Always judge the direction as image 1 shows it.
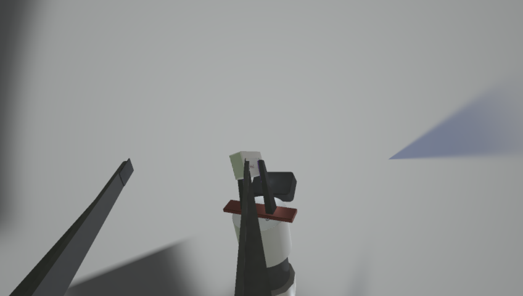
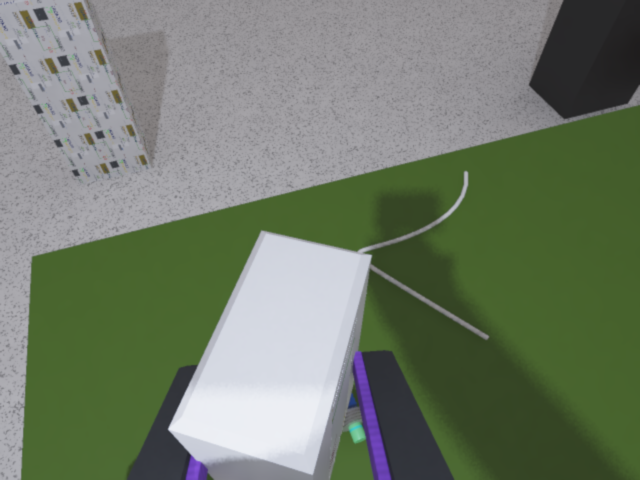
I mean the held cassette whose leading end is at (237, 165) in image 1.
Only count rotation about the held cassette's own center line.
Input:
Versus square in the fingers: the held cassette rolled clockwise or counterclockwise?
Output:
Counterclockwise
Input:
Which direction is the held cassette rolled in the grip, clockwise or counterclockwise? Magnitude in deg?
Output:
Counterclockwise, 20.6 degrees
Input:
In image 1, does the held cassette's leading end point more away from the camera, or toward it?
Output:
Toward
